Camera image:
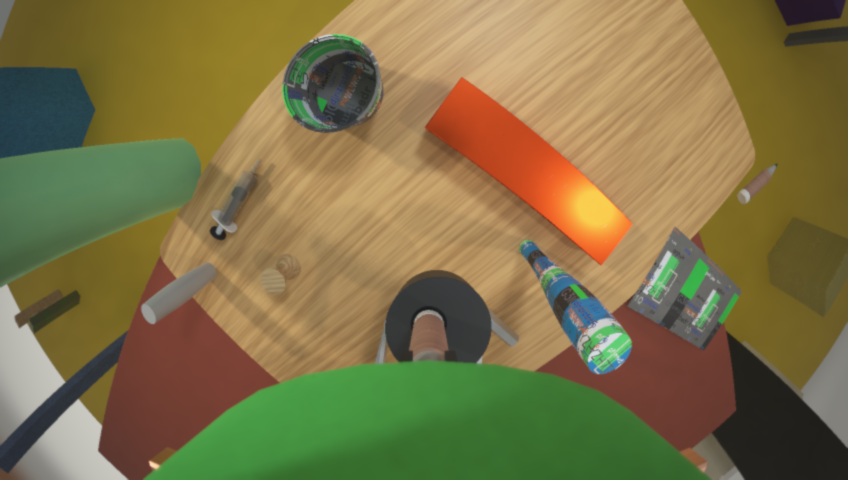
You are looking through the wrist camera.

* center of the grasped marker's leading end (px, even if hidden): (428, 323)
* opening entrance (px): (428, 323)
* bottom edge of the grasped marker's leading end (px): (428, 335)
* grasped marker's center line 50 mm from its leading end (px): (428, 358)
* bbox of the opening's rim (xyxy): [413, 309, 443, 337]
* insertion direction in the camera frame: [0.02, 0.01, 1.00]
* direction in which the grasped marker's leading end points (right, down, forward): [0.01, 0.01, 1.00]
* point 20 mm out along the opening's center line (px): (428, 334)
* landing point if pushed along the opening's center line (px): (428, 323)
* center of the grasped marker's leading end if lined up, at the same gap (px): (428, 323)
